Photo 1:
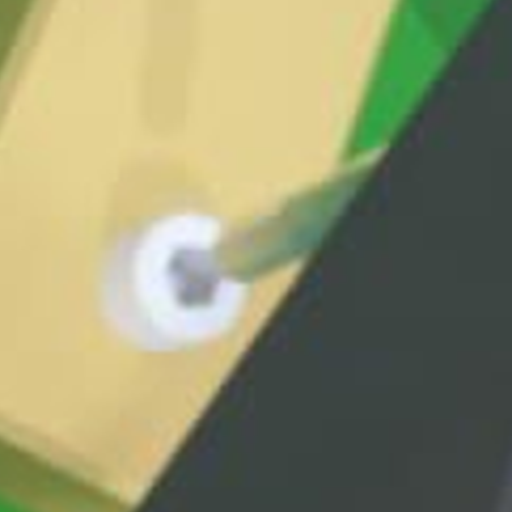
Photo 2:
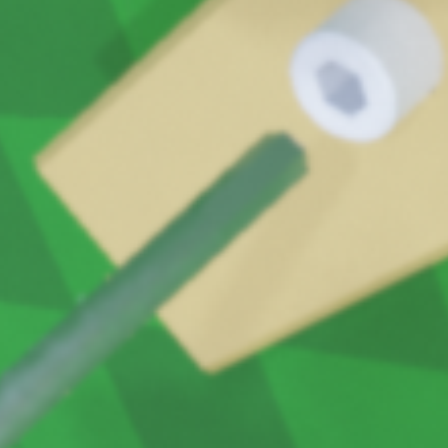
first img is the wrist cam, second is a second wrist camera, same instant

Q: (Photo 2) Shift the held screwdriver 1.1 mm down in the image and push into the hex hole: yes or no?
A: No. That move goes the wrong way. Swing the held screwdriver's rear end 6° closer to the camera, pivoting on its tip. Twist it 17° counterclockwise, as seen from its rear end. Shift the held screwdriver 1.1 mm up in the image. Then guide it straight in.
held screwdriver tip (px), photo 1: (233, 256)
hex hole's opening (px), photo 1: (194, 275)
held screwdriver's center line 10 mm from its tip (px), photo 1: (308, 219)
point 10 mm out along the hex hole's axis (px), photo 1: (265, 253)
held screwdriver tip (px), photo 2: (289, 150)
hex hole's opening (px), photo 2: (339, 90)
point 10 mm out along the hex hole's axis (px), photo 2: (256, 162)
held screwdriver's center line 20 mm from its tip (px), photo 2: (115, 310)
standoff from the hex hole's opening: 7.1 mm
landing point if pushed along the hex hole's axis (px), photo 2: (348, 98)
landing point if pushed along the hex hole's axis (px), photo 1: (183, 271)
